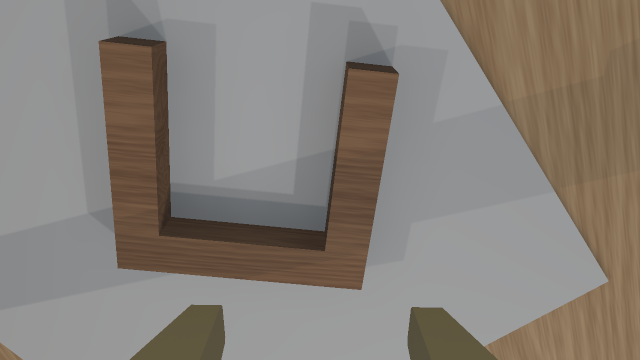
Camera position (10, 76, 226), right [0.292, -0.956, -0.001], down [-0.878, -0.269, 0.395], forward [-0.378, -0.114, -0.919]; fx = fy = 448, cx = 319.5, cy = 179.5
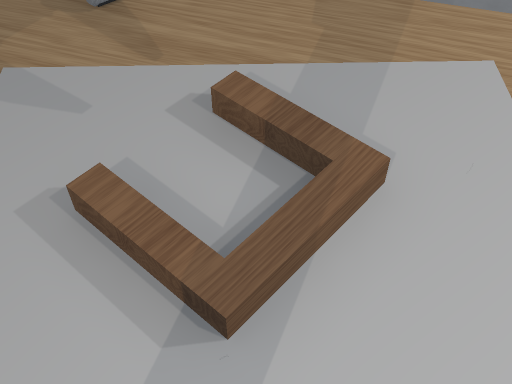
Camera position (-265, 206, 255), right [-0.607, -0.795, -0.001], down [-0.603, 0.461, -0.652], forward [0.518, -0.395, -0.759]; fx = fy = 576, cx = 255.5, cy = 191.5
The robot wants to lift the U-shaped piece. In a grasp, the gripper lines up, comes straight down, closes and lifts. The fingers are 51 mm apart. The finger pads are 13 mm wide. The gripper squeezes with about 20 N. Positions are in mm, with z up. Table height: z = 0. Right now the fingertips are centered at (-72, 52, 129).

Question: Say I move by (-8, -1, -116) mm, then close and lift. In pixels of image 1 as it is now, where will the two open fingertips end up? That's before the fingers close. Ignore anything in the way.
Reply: (267, 181) and (365, 182)

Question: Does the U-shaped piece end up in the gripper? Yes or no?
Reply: No

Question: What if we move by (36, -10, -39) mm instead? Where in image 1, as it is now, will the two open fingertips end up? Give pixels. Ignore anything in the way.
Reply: (301, 165) and (456, 167)

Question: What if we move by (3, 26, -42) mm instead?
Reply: (176, 216) and (320, 218)

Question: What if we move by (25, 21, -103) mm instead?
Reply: (235, 117) and (346, 118)

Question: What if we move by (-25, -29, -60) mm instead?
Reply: (306, 286) and (425, 287)

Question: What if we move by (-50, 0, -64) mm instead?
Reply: (228, 307) and (342, 308)

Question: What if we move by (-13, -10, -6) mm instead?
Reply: (249, 348) and (418, 350)

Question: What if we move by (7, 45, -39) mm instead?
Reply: (118, 197) and (269, 198)
